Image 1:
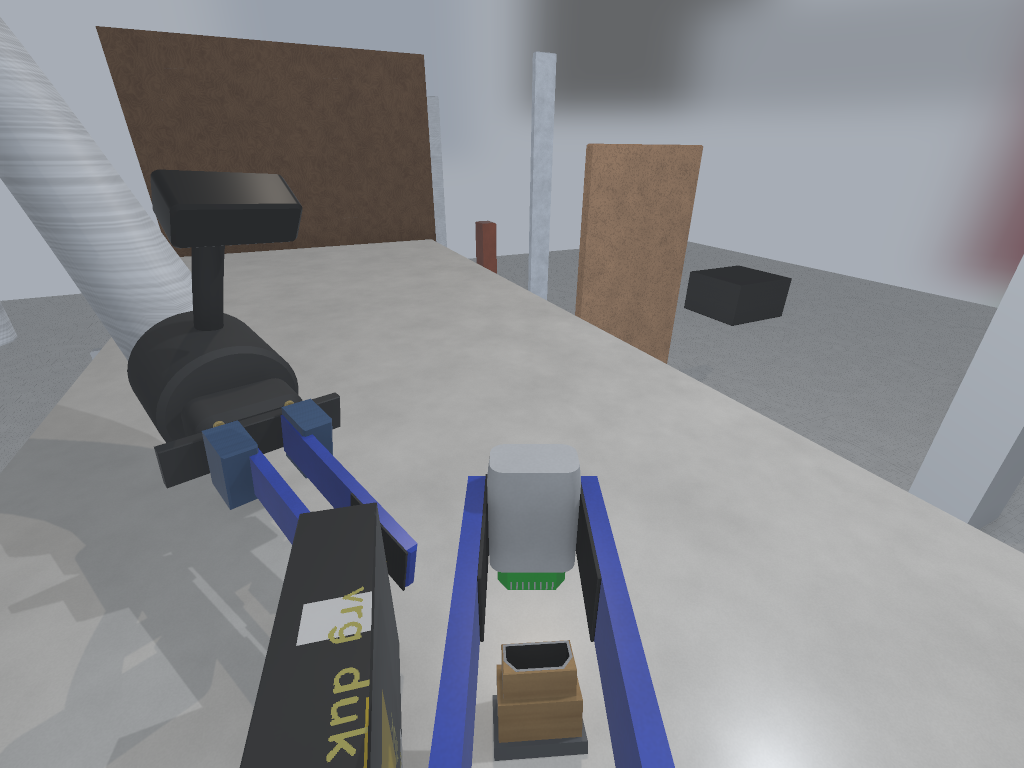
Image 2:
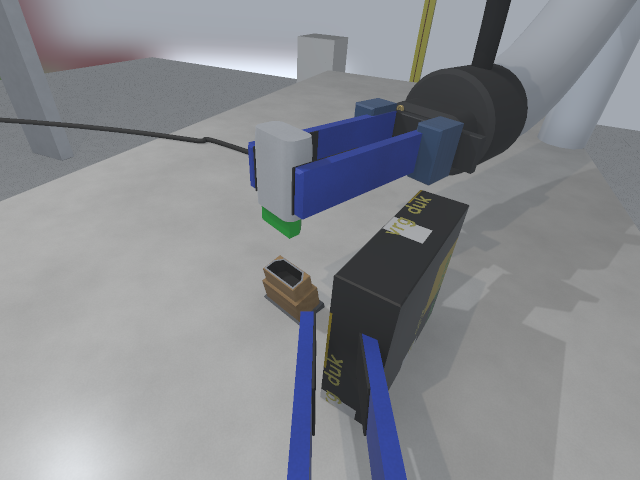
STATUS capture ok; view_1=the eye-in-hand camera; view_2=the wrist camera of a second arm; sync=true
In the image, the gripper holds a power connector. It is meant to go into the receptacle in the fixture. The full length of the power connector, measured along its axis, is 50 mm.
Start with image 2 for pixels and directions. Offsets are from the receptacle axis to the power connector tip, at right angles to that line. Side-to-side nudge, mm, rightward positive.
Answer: -4.6 mm
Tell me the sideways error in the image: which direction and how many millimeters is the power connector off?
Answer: Right, 4.6 mm
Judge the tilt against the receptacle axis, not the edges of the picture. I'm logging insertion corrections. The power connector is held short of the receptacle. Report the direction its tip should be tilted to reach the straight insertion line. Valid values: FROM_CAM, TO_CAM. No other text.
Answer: FROM_CAM
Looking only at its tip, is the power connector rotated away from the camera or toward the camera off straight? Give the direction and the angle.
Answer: Toward the camera, 7°
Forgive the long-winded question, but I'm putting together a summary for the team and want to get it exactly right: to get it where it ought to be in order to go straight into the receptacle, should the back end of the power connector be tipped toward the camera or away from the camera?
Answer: Toward
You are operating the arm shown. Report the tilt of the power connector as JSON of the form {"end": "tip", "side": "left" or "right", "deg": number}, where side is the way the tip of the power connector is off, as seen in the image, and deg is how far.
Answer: {"end": "tip", "side": "left", "deg": 11}
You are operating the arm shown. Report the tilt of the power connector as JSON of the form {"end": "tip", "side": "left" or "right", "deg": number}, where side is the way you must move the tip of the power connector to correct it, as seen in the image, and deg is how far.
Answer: {"end": "tip", "side": "right", "deg": 11}
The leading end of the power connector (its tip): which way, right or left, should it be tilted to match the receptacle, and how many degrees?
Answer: Right, 11°
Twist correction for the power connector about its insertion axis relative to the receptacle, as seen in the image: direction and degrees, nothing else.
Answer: counterclockwise 4°
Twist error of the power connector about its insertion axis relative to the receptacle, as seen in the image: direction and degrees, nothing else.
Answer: clockwise 4°
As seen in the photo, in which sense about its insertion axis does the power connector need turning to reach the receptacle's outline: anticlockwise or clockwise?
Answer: anticlockwise
